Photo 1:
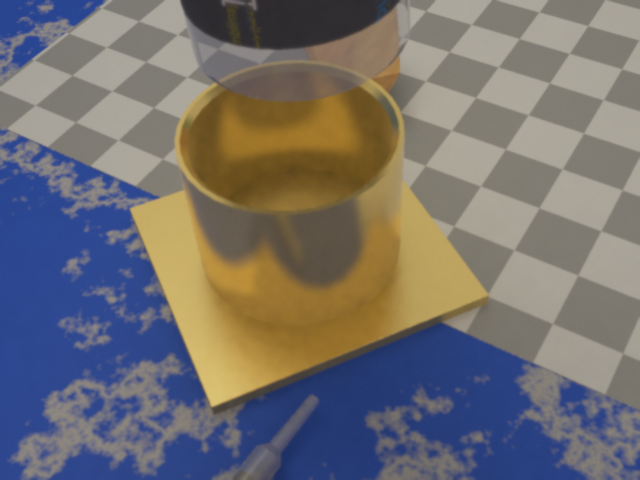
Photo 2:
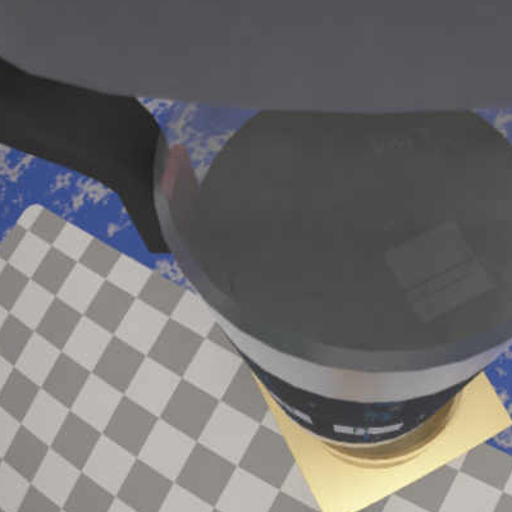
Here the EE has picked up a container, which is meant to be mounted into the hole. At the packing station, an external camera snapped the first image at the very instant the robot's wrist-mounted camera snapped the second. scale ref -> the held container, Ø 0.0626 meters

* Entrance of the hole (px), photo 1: (289, 130)
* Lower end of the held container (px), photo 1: (301, 36)
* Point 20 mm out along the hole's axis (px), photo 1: (284, 80)
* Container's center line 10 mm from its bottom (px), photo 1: (297, 6)
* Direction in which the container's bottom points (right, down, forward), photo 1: [0.10, 0.66, 0.75]
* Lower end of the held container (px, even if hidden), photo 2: (358, 353)
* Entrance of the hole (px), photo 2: (376, 370)
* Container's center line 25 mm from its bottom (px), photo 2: (360, 333)
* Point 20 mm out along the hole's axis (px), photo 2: (376, 358)
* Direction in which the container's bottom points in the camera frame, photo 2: [-0.05, 0.34, 0.94]
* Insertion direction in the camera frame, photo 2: [0.00, 0.34, 0.94]
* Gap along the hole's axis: 3.47 cm
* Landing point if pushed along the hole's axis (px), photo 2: (360, 374)
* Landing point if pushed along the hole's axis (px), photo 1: (308, 127)

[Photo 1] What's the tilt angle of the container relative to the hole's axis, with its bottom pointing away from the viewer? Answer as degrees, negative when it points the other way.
0

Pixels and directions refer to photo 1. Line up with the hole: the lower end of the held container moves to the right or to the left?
Left

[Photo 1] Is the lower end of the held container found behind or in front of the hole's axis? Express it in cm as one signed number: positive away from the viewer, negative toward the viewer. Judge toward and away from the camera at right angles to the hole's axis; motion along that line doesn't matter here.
0.08

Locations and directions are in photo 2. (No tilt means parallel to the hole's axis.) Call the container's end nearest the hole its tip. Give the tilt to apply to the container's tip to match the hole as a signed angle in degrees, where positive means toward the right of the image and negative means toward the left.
+3°

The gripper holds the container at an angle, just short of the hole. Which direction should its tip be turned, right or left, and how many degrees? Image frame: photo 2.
Right, 3 degrees

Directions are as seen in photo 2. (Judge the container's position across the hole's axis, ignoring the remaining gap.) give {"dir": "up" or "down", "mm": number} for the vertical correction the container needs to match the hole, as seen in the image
{"dir": "up", "mm": 1.7}

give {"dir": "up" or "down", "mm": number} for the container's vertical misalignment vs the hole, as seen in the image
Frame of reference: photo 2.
{"dir": "down", "mm": 1.7}
